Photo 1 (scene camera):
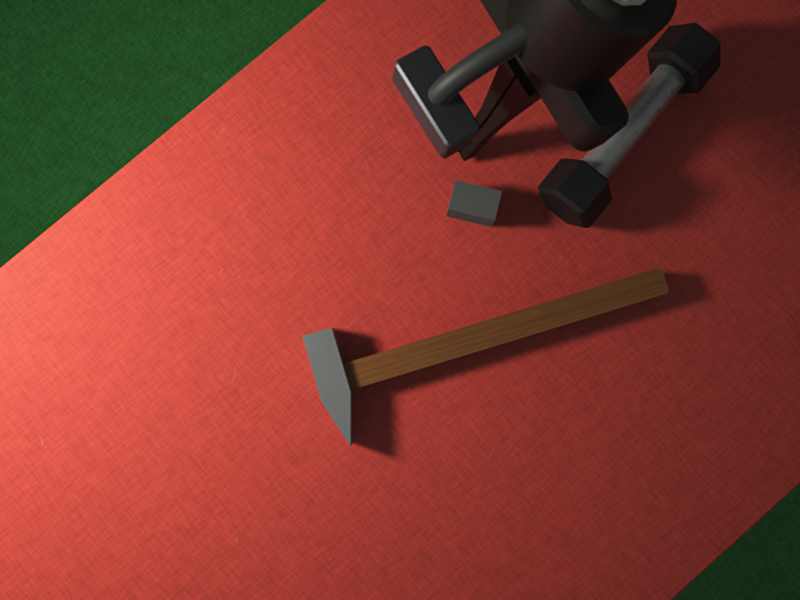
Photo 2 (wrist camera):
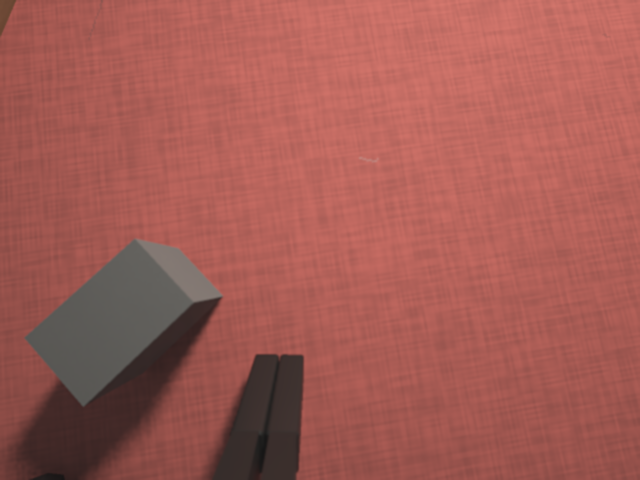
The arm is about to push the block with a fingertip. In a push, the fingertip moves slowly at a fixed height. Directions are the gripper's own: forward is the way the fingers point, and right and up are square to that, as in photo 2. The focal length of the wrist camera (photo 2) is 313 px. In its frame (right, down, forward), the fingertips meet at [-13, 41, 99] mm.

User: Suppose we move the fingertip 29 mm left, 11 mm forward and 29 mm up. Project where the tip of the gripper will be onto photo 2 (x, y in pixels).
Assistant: [193, 270]

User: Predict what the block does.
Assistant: It slides, and turns counterclockwise by about 40° (seen from above).
